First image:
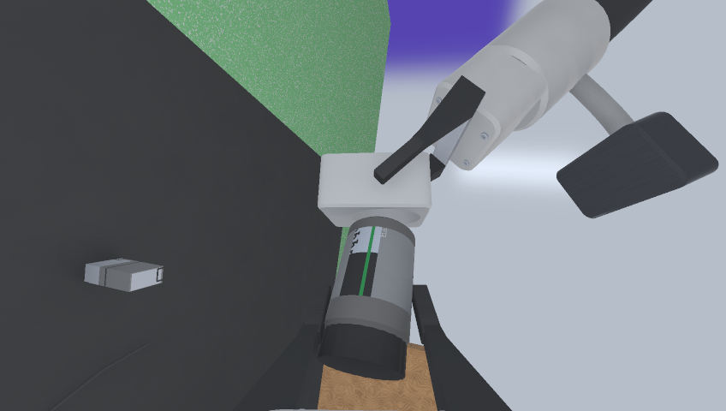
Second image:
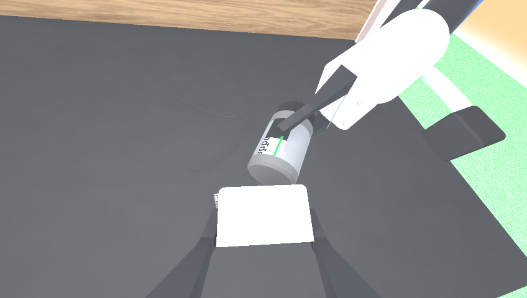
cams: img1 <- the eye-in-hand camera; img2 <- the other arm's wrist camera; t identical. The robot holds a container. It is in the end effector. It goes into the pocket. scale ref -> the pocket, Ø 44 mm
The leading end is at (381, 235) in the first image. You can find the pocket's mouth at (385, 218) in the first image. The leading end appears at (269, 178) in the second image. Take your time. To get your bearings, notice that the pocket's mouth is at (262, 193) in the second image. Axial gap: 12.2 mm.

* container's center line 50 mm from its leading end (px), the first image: (367, 320)
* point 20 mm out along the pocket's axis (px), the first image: (385, 249)
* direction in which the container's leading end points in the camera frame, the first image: [0.18, -0.74, 0.65]
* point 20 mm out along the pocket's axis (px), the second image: (261, 168)
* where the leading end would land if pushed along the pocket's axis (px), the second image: (270, 193)
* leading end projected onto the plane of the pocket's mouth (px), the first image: (381, 215)
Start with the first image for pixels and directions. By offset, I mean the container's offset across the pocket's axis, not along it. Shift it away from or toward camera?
Away
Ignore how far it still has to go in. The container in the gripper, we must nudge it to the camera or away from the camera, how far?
Away from the camera, 6.1 mm.
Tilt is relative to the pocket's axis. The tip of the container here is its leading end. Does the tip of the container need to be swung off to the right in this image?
No.
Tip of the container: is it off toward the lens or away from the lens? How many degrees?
Away from the lens, 25°
